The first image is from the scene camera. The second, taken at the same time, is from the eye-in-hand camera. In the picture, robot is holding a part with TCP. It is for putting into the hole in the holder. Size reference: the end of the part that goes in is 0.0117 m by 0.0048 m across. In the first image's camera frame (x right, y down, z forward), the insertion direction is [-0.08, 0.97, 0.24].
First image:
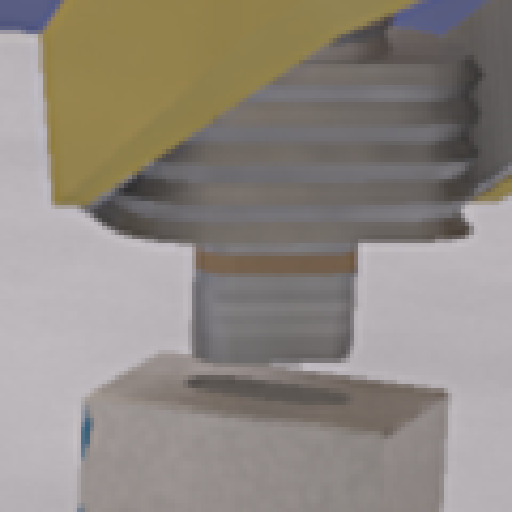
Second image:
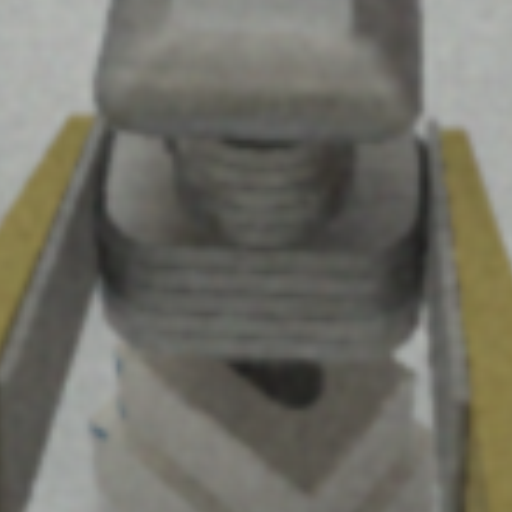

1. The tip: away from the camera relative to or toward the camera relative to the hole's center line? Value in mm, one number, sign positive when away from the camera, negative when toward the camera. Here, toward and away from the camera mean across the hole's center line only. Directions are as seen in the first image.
0.0
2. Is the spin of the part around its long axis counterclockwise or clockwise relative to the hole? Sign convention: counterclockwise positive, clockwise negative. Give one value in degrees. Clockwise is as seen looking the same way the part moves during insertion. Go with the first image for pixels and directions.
+37.0
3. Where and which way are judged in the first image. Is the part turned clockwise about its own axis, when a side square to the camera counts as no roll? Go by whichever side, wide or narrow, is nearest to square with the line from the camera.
No
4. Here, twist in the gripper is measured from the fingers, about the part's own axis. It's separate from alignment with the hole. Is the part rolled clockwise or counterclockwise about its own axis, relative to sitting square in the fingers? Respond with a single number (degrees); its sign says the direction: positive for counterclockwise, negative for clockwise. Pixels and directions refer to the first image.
0.0
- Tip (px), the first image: (271, 356)
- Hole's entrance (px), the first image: (269, 390)
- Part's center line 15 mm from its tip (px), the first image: (283, 145)
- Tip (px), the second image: (264, 340)
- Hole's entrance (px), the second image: (264, 357)
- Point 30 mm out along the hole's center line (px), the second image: (264, 124)
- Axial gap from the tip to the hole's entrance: 2.5 mm
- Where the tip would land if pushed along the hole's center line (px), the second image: (264, 357)
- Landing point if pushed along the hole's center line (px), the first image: (269, 390)
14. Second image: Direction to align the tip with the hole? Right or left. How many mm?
0.0 mm
